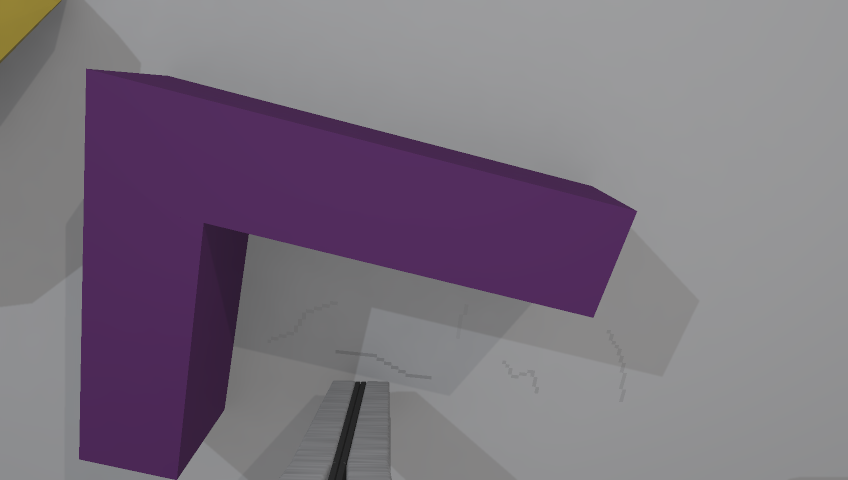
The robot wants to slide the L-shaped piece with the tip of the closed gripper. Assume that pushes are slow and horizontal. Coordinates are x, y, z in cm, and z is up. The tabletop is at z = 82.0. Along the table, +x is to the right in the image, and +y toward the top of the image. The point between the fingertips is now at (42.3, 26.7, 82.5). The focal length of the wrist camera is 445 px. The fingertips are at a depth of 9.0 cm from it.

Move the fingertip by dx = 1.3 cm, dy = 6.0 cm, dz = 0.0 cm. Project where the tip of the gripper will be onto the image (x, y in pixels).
(428, 95)

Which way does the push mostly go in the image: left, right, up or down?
up

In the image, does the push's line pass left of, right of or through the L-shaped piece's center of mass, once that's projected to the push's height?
Right of it

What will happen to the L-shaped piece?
It slides, and turns counterclockwise by about 30° (seen from above).

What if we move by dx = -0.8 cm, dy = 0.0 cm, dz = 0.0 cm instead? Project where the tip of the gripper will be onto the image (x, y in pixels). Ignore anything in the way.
(324, 408)
